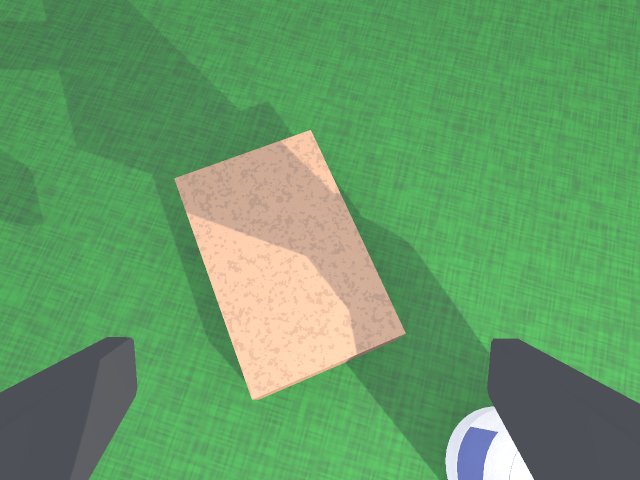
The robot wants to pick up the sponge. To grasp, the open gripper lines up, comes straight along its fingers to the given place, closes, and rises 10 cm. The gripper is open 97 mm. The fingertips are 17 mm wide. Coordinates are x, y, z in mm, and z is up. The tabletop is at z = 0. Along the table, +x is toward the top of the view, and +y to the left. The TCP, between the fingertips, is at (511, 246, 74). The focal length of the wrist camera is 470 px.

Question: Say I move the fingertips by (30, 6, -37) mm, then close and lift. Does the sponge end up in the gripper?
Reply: No

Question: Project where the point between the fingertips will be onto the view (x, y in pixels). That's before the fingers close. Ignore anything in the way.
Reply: (298, 287)

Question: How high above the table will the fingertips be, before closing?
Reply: 37 mm

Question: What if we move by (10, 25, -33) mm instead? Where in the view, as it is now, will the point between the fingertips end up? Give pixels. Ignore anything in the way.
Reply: (240, 339)

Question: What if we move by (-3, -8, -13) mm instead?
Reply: (338, 378)

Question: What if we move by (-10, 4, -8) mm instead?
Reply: (298, 401)

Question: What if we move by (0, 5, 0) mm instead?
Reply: (294, 364)

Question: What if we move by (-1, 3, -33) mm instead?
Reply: (304, 374)

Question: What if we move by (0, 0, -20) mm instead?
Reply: (313, 368)

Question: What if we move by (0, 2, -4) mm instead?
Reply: (306, 365)

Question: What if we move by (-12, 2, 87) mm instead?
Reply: (289, 437)
